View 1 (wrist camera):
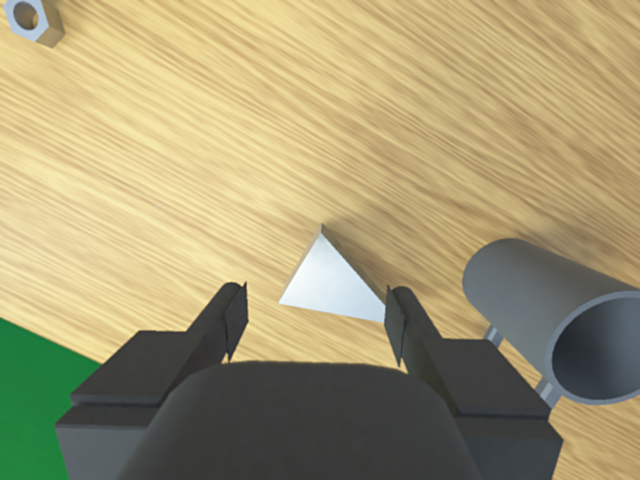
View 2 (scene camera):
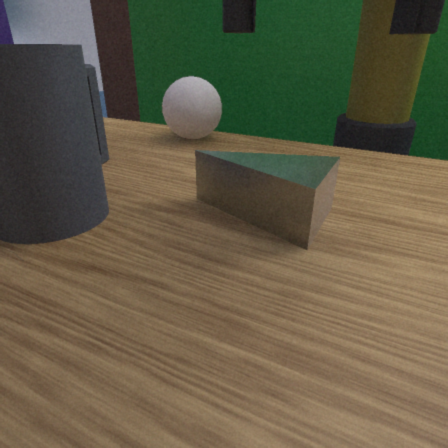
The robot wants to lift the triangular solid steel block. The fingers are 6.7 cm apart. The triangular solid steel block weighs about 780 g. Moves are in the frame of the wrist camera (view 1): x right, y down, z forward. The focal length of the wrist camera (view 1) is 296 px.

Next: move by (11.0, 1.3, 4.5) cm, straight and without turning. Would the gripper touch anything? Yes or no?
Yes
